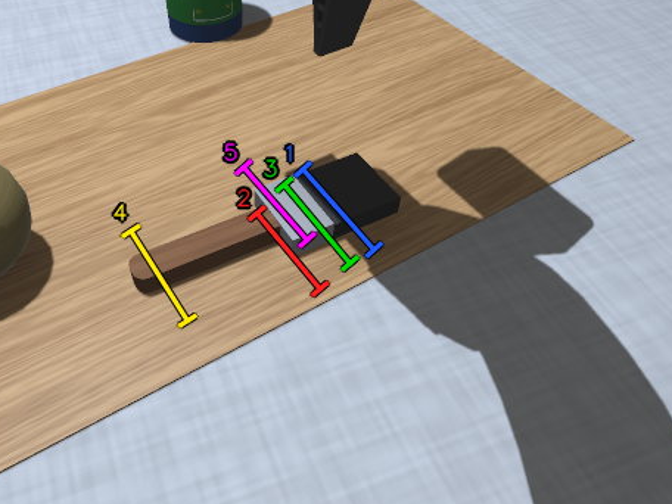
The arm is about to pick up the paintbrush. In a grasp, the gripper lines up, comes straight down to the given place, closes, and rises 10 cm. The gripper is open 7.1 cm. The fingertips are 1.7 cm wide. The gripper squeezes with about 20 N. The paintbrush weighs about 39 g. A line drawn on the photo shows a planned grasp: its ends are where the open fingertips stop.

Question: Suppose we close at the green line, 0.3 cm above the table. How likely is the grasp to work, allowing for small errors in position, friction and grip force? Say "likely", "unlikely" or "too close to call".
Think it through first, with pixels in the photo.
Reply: Open fingertips: (284, 184) and (350, 263)
Way in: clear.
The fingers overlap it by 1.0 cm from their tips.
Width at the pads: 4.5 cm
Once gripped, the pads press on it head-on.
Weight: about 39 g
Center of mass: (283, 218), 1.7 cm horizontally from the middle of where it's gripped
The pads can hold that.
Answer: likely
